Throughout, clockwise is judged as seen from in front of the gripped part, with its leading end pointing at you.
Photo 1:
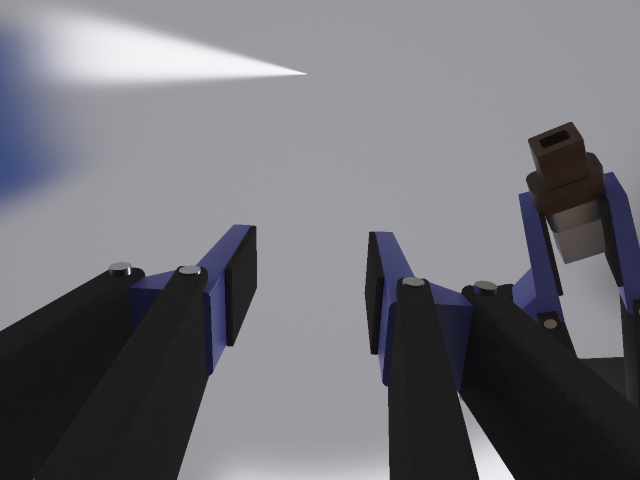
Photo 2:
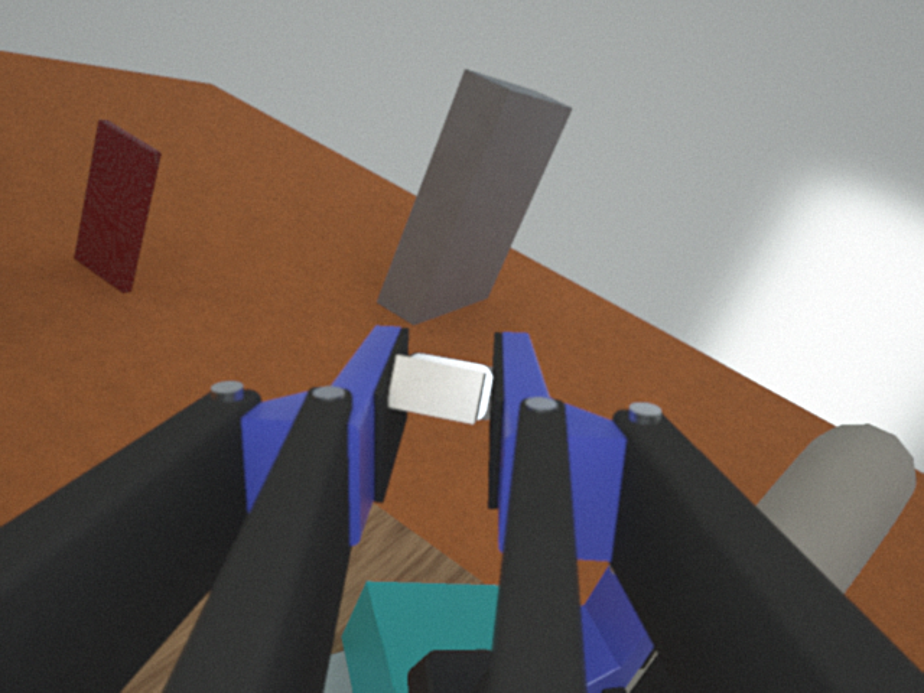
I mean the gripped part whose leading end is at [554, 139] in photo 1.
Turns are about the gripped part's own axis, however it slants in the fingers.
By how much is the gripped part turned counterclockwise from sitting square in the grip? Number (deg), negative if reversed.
8

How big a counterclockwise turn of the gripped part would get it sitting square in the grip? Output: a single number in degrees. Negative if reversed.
-8
